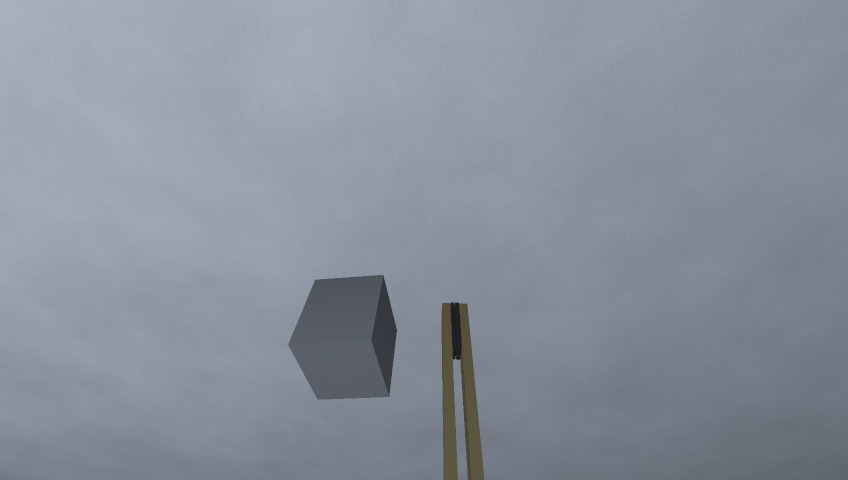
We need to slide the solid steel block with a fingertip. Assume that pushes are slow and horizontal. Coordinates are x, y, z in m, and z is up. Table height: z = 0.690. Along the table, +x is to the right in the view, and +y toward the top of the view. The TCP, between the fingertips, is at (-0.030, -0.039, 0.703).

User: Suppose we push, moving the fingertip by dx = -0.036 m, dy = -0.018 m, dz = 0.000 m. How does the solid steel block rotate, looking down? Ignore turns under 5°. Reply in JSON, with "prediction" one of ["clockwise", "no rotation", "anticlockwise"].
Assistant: {"prediction": "clockwise"}

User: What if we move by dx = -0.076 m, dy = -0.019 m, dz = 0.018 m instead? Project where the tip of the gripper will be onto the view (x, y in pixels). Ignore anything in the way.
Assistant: (276, 366)

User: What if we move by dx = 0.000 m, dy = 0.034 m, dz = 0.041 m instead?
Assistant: (465, 335)

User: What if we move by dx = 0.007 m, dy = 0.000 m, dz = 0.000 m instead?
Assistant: (470, 310)

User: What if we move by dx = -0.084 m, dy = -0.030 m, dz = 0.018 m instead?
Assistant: (265, 380)
